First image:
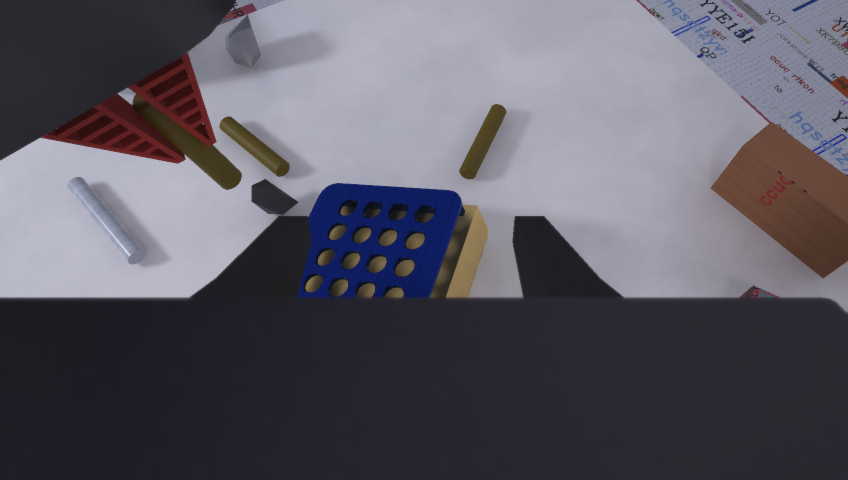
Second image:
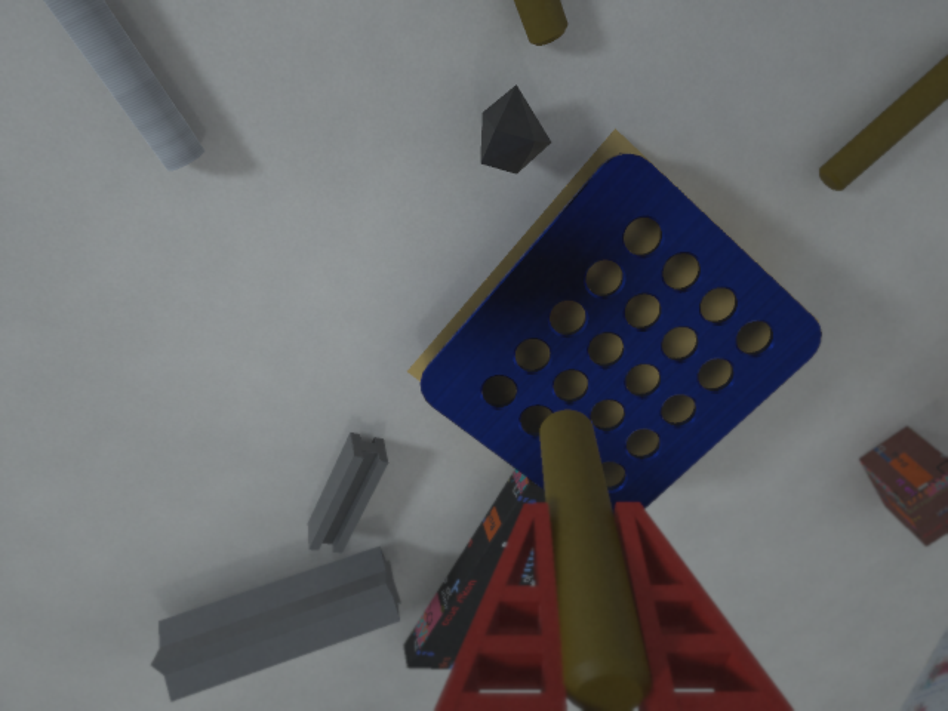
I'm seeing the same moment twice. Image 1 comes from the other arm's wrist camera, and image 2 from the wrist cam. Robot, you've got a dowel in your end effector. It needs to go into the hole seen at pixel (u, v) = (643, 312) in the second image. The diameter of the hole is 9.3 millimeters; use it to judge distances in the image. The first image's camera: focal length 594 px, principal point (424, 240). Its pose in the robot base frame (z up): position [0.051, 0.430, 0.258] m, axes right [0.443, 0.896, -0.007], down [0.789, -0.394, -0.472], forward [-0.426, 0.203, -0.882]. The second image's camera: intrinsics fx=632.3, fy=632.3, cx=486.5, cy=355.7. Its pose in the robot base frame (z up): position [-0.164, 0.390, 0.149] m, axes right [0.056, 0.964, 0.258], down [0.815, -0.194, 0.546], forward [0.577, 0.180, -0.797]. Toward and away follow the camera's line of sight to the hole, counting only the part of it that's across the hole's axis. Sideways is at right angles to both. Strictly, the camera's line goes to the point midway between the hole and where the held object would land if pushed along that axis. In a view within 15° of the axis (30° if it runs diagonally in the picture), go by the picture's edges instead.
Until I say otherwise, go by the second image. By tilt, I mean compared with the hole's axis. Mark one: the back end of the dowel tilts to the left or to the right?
left

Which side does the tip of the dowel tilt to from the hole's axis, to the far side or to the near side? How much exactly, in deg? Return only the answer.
5° to the near side

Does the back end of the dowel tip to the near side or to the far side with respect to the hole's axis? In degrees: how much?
5° to the far side
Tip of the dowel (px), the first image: (232, 181)
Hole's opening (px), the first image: (360, 233)
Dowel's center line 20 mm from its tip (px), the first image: (199, 149)
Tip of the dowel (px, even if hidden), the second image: (565, 428)
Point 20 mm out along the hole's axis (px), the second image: (663, 338)
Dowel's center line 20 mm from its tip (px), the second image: (578, 509)
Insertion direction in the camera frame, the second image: [0.01, -0.36, 0.93]
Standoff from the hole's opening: 60 mm
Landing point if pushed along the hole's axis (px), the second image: (541, 319)
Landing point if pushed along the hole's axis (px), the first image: (311, 263)
